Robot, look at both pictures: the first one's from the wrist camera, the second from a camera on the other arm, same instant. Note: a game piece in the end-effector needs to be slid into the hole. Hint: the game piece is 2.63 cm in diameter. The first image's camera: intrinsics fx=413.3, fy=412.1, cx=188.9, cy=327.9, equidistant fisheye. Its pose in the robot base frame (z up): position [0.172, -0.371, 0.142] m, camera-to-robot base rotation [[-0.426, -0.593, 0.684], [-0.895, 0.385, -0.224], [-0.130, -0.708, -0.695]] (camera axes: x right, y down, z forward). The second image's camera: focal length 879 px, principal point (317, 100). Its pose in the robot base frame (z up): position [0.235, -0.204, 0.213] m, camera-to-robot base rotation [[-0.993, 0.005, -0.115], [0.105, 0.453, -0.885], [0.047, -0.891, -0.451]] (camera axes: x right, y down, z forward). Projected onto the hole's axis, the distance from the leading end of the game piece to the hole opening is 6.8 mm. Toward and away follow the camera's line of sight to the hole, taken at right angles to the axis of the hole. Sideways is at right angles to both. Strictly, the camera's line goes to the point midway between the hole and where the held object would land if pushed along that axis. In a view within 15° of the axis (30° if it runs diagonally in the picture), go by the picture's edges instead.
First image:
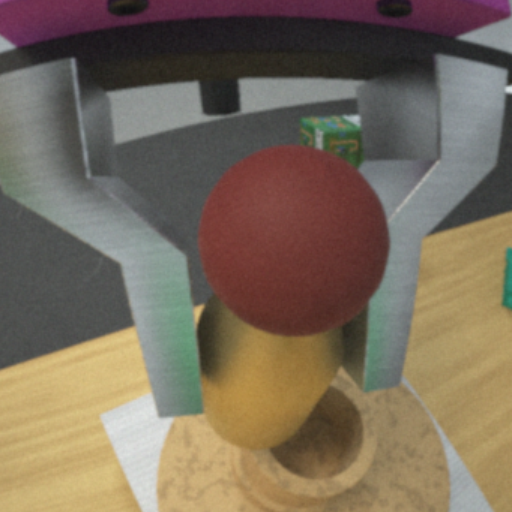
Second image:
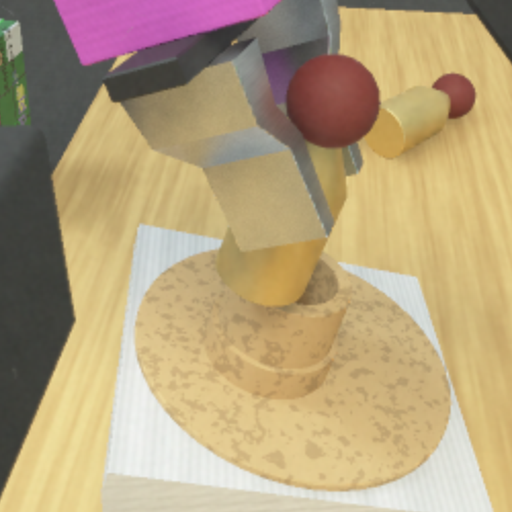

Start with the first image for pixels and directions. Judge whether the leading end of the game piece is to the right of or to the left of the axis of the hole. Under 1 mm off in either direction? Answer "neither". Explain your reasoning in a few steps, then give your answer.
Leading end at (254, 398), hole at (315, 428)
Gap along the axis ≈ 6.8 mm
Pushed straight in, it lands at (251, 408)
Its miss has a component of 66.0 px to the left
Scale that way ≈ 3.79 px/mm
Offset = 66.0 / 3.79 = 17.4 mm
=> Left
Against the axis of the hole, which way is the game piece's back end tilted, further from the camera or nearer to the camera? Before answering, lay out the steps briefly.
If it were straight, the game piece would be seen about 24° from end-on
It's seen about 20° from end-on
Its back end leans 24 - 20 = 4° nearer to the camera, so its leading end points further from the camera
=> Nearer
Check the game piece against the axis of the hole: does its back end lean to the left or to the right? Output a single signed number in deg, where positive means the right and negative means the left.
0
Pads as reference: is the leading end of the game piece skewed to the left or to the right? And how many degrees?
0°
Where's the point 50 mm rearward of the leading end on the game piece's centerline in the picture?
(285, 279)
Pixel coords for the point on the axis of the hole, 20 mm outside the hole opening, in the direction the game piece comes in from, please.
(338, 399)
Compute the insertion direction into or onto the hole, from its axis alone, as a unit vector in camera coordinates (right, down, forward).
[0.02, 0.53, 0.85]
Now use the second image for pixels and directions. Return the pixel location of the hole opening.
(295, 273)
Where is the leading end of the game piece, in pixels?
(260, 273)
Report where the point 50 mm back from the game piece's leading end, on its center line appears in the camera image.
(321, 127)
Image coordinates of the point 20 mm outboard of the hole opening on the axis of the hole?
(315, 219)
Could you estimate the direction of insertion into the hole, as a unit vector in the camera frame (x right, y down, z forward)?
[-0.30, 0.86, 0.41]
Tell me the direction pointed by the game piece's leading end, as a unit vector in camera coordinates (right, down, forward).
[-0.34, 0.83, 0.45]
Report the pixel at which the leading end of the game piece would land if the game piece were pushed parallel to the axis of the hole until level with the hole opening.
(254, 292)
